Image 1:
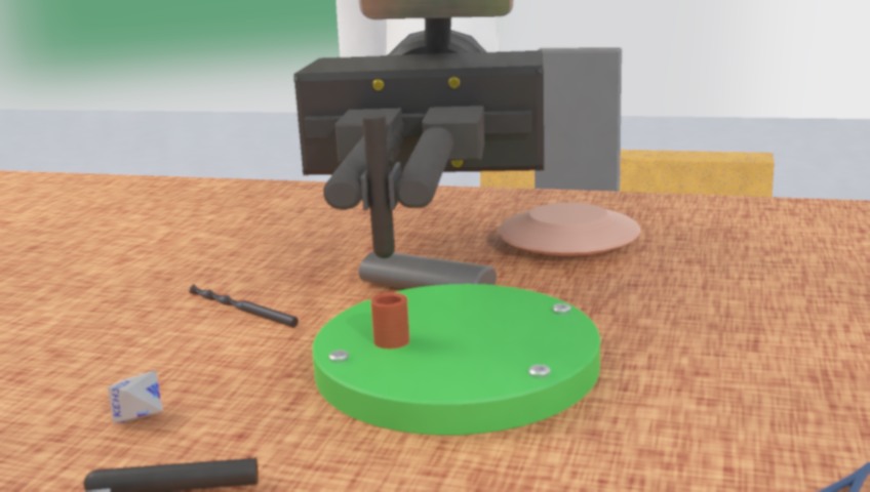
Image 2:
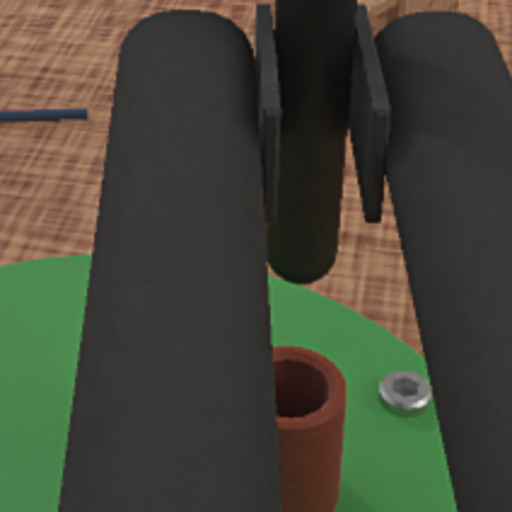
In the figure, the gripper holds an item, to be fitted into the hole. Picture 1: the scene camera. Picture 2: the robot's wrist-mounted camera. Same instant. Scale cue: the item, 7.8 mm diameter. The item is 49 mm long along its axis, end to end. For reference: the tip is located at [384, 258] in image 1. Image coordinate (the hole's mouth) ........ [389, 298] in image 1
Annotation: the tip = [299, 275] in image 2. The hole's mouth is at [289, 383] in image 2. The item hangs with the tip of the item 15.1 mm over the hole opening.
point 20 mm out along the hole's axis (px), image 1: [385, 244]
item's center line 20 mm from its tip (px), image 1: [380, 202]
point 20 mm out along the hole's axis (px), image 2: [296, 238]
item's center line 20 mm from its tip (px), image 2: [309, 114]
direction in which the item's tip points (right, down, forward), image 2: [-0.02, 0.88, 0.47]
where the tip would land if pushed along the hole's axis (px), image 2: [294, 383]
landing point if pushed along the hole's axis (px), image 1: [387, 298]

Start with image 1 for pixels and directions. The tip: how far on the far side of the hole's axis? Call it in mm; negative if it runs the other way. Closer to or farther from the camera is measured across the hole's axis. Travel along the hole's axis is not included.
+0.1

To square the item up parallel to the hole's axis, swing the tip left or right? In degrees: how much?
1° left

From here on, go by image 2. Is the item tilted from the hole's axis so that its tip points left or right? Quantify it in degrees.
1° left
